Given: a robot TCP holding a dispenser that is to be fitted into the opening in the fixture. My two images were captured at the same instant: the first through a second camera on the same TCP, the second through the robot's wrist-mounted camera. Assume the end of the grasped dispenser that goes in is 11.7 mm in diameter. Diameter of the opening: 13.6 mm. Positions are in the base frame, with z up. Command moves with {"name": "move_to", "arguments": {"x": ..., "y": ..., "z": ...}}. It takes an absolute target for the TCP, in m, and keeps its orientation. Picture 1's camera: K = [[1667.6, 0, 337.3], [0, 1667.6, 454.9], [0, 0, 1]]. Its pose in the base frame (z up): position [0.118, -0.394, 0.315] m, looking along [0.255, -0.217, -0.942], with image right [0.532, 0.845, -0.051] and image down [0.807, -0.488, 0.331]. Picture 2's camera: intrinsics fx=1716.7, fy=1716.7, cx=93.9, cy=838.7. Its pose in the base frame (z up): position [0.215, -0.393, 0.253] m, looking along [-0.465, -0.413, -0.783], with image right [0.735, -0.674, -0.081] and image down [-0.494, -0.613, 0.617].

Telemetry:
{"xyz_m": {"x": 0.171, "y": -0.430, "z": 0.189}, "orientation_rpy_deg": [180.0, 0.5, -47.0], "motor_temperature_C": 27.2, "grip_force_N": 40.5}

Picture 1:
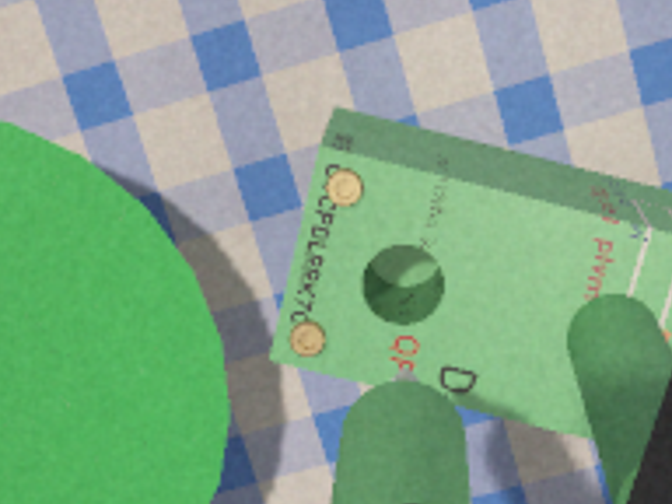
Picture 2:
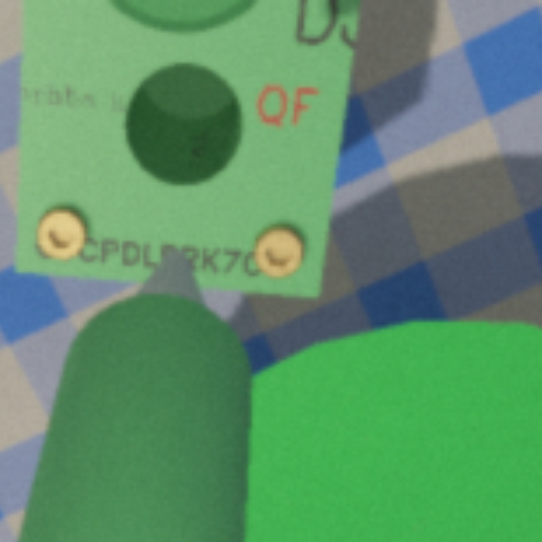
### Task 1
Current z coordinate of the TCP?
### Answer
0.189 m
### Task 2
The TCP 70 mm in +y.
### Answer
{"name": "move_to", "arguments": {"x": 0.171, "y": -0.360, "z": 0.189}}
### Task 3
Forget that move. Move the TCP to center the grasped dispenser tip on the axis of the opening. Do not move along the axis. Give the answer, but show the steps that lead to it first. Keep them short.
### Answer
Now at {"x": 0.171, "y": -0.430, "z": 0.189}
Move by {"x": -0.002, "y": 0.000, "z": 0.000}
x: 0.171 - 0.002 = 0.169
y: -0.430 + 0.000 = -0.430
z: 0.189 + 0.000 = 0.189
Answer: {"name": "move_to", "arguments": {"x": 0.169, "y": -0.430, "z": 0.189}}
